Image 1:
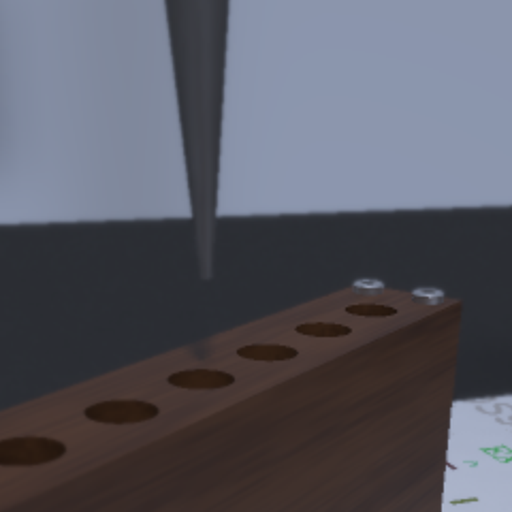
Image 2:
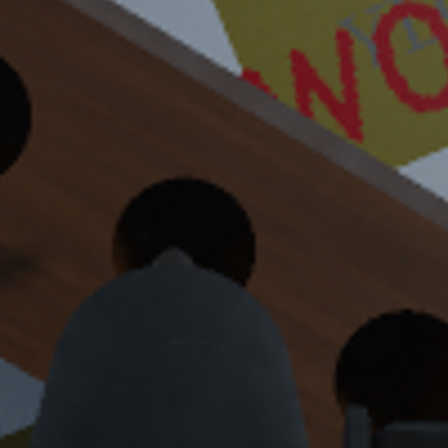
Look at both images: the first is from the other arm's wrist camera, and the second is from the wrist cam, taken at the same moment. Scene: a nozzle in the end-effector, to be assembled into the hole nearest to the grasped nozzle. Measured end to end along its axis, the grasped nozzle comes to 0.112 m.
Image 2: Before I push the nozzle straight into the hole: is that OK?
No. Move the nozzle 0.8 mm to the right and 0.8 mm toward the bottom of the picture. Then push it straight in.
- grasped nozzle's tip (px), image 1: x=206, y=277
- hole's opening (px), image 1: x=201, y=379
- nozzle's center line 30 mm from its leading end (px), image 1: x=199, y=59
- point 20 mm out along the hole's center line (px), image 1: x=199, y=249
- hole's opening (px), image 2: x=183, y=249
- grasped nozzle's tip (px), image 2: x=173, y=263
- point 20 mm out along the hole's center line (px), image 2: x=187, y=283
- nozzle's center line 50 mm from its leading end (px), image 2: x=170, y=406
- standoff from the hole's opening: 15.7 mm
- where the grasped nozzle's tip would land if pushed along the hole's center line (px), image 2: x=172, y=237
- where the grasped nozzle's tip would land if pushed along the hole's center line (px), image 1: x=207, y=377
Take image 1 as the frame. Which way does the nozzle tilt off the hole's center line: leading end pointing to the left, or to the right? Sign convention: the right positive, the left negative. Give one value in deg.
+1
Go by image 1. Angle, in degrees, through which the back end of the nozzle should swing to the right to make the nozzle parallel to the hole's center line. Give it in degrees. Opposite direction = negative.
+1
